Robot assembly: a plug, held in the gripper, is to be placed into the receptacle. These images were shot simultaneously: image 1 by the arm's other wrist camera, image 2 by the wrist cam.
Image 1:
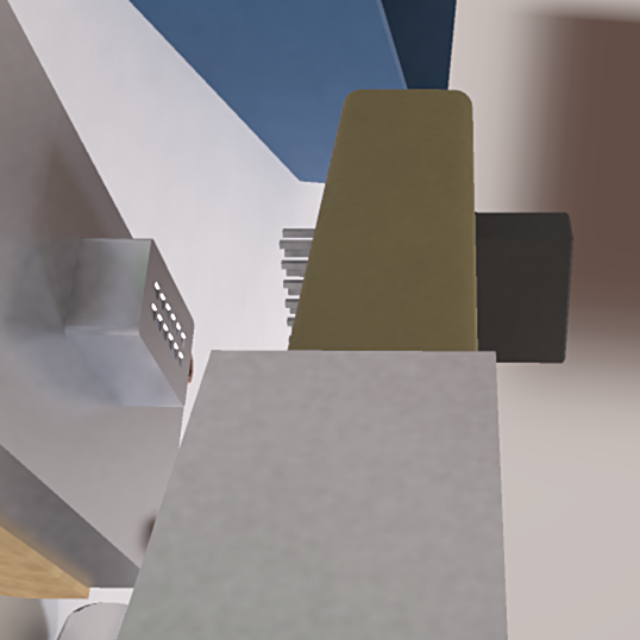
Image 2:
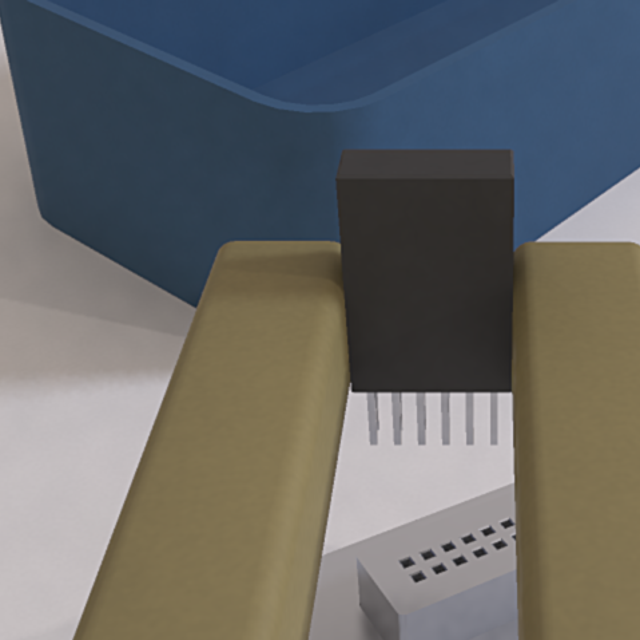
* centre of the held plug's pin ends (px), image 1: [286, 287]
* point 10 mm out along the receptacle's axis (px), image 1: [258, 327]
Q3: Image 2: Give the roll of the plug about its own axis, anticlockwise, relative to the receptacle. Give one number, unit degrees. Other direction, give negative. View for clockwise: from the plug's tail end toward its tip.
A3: -30.7
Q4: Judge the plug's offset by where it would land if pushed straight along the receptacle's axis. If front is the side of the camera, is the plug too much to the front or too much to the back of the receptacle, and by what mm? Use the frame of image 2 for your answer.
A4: Too much to the back, 4 mm.
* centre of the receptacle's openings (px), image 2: [463, 549]
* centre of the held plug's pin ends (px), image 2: [434, 435]
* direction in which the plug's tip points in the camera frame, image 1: [-1.00, -0.01, 0.01]
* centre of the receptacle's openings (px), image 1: [169, 327]
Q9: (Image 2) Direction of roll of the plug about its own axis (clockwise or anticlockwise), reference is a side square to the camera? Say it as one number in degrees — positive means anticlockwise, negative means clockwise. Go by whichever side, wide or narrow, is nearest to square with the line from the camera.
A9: -3.2
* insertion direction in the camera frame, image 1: [-1.00, -0.01, 0.01]
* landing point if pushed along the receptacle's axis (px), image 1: [172, 287]
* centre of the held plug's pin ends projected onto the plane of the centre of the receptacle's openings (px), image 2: [436, 527]
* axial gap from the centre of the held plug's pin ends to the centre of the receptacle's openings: 13 mm
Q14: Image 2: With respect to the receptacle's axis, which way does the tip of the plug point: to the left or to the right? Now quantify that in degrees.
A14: 0.0°
